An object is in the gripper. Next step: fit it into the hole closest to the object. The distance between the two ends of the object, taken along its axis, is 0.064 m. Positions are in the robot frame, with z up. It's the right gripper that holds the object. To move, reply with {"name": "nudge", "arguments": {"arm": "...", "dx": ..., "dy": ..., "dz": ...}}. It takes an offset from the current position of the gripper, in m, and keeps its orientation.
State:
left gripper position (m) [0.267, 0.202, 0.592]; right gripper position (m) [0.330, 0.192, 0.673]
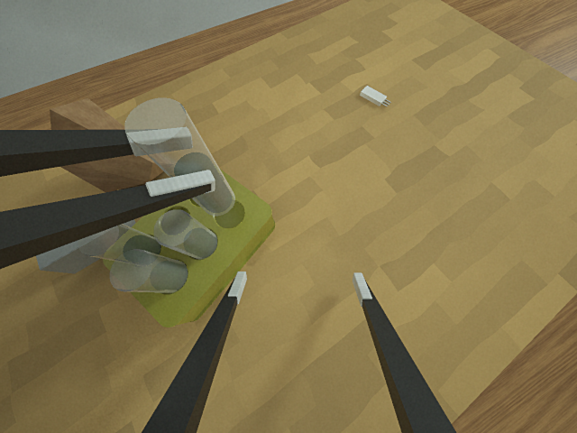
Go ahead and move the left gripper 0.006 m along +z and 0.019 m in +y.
{"name": "nudge", "arguments": {"arm": "left", "dx": 0.000, "dy": 0.019, "dz": 0.006}}
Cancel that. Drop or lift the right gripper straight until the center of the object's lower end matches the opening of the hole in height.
{"name": "nudge", "arguments": {"arm": "right", "dx": 0.000, "dy": 0.000, "dz": -0.021}}
